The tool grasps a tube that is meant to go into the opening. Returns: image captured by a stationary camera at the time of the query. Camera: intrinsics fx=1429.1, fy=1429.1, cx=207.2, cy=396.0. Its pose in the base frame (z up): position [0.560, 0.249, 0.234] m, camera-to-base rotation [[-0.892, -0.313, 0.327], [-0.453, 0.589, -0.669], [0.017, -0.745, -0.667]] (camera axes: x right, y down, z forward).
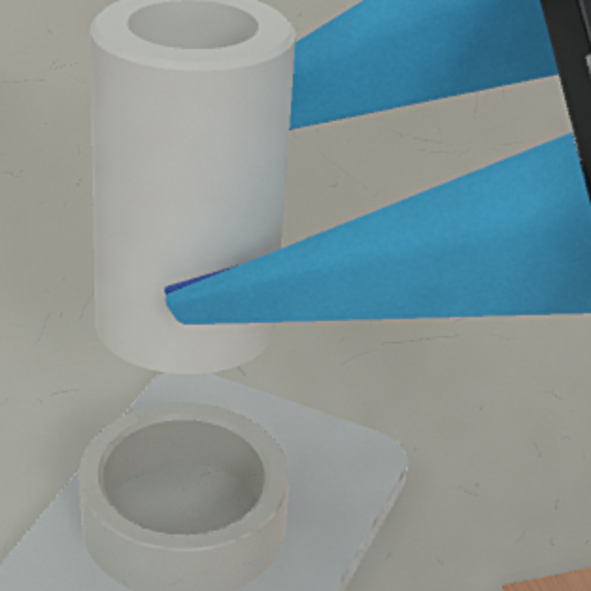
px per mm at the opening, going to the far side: 3.4
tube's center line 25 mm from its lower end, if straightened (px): [186, 209]
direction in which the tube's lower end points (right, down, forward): [-0.03, 0.81, 0.58]
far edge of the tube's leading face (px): [185, 276]

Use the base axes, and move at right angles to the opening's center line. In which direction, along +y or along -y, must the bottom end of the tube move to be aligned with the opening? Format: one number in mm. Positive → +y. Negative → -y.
-3
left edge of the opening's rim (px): [102, 470]

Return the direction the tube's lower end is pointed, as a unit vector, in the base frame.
[-0.04, 0.10, -0.99]

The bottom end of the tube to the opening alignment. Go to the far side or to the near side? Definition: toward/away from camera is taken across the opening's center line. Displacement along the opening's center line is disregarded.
far side

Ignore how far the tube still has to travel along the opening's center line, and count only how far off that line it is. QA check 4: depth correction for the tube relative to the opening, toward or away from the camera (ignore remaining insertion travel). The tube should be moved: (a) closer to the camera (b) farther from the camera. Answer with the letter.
b
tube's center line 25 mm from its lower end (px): [188, 201]
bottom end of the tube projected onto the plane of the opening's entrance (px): [184, 482]

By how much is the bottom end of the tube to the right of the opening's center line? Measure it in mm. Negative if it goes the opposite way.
0
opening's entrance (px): [184, 471]

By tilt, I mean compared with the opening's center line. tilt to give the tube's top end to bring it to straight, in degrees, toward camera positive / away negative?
+6°

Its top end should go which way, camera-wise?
Toward the camera.

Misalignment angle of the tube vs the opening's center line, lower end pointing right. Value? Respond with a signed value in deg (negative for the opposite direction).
-1
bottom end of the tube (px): [185, 322]

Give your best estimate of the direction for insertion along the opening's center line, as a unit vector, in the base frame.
[0.00, 0.00, -1.00]
